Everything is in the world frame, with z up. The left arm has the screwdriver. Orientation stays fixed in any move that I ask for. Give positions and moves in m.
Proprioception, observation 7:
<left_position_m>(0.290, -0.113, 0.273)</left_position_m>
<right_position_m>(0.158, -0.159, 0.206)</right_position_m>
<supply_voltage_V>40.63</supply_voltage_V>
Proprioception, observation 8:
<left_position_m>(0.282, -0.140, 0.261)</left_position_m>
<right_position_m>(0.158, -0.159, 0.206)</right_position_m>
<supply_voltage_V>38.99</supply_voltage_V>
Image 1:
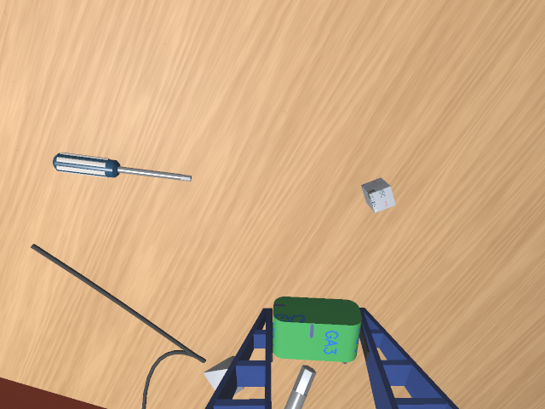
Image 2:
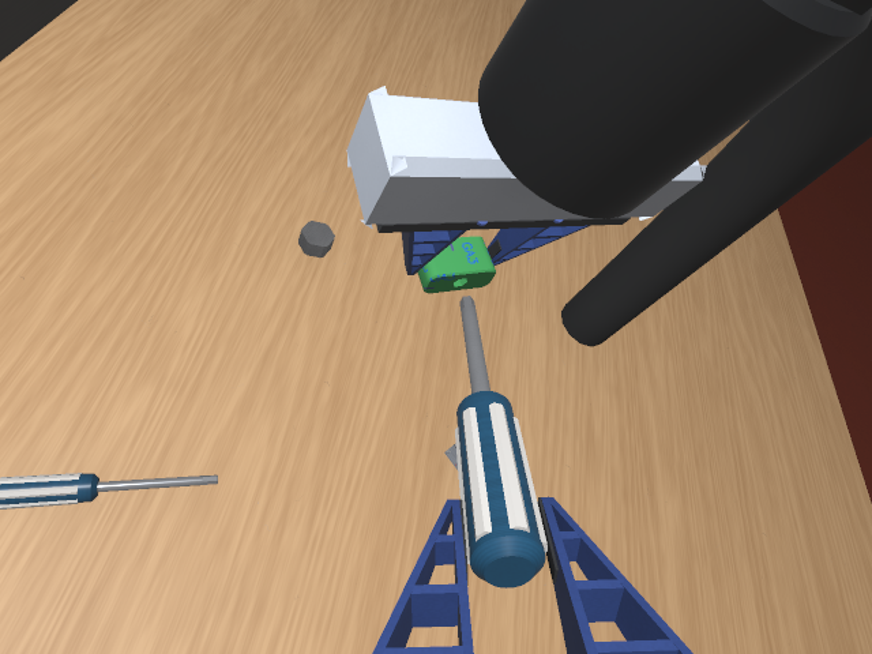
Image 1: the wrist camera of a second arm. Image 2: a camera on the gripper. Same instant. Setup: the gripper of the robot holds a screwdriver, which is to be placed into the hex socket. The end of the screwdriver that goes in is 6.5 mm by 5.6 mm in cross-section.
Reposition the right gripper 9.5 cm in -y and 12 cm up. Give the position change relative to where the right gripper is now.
(0.000, -0.095, 0.120)
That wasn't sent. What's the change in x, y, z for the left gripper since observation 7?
(-0.008, -0.027, -0.012)
